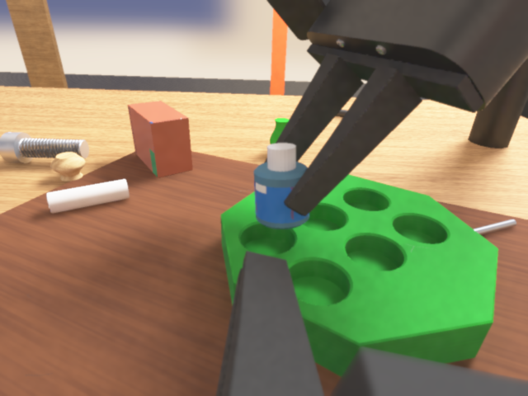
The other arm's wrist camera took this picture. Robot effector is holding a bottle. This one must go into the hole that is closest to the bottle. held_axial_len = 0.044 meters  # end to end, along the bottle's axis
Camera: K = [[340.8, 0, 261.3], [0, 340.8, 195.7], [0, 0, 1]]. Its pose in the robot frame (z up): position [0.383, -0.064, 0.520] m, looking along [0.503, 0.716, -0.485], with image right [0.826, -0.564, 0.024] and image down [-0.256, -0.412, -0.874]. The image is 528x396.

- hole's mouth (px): (267, 236)
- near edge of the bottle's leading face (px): (282, 229)
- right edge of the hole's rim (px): (295, 237)
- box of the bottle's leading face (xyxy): [259, 209, 305, 229]
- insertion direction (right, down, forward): [-0.02, 0.87, 0.48]
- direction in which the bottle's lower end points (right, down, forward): [0.04, 0.93, 0.37]
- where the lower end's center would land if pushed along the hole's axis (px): (281, 233)

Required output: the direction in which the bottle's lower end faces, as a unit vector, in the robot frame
[-0.02, -0.14, -0.99]

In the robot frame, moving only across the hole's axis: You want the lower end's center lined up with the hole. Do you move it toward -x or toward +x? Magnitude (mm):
9.1 mm -x

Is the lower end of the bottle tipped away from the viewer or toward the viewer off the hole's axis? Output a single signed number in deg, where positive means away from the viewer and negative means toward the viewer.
-7

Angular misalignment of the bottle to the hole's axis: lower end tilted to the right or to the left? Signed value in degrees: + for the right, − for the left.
4

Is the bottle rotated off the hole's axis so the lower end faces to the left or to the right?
right

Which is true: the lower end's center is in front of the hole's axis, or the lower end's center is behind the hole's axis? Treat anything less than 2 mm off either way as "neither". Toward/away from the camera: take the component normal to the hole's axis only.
behind

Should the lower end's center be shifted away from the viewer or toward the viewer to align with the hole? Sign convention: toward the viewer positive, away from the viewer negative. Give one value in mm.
4.3

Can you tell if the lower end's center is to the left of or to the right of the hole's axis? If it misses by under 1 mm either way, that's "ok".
right

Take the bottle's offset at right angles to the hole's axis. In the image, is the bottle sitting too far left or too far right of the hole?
Right

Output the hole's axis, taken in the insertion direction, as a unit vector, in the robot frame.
[0.00, 0.00, -1.00]

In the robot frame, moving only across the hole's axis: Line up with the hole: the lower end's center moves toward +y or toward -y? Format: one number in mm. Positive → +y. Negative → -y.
1.6

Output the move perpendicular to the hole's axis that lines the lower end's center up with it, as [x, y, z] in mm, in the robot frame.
[-9.1, 1.6, 0.0]
